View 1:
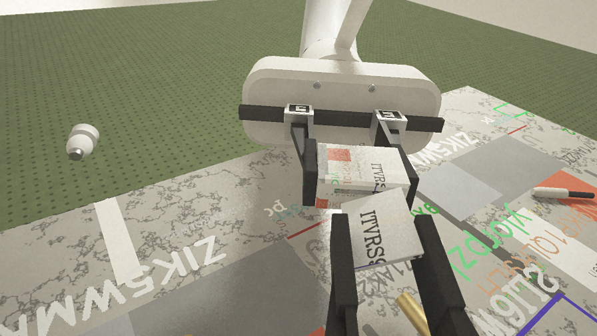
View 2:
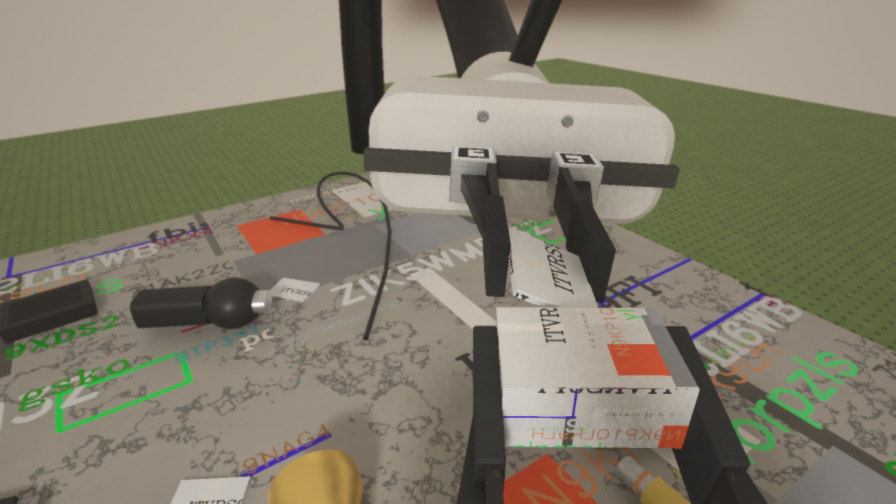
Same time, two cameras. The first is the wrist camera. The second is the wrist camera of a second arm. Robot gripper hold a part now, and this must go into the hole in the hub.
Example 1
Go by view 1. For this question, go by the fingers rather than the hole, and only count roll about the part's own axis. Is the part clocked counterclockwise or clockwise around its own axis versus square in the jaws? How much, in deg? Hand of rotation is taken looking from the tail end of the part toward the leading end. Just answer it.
counterclockwise, 22°

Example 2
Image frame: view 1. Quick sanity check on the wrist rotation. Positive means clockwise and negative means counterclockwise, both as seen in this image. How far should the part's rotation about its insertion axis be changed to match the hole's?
26°

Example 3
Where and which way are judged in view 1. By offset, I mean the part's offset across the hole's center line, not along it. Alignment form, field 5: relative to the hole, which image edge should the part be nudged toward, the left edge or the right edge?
Left edge

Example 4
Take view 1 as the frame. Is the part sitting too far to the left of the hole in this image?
No
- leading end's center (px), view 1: [370, 197]
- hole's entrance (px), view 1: [364, 192]
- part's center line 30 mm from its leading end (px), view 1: [384, 258]
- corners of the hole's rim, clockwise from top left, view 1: [334, 188], [395, 192], [394, 196], [333, 193]
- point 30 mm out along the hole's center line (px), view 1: [376, 253]
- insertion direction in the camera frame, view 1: [0.02, -0.61, 0.79]
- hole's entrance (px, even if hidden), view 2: [569, 321]
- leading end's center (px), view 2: [559, 310]
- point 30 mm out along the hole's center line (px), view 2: [551, 257]
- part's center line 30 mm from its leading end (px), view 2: [543, 247]
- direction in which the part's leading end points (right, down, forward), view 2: [-0.03, 0.52, -0.85]
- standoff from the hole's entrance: 3.1 mm
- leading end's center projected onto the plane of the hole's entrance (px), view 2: [561, 318]
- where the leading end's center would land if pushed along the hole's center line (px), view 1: [369, 191]
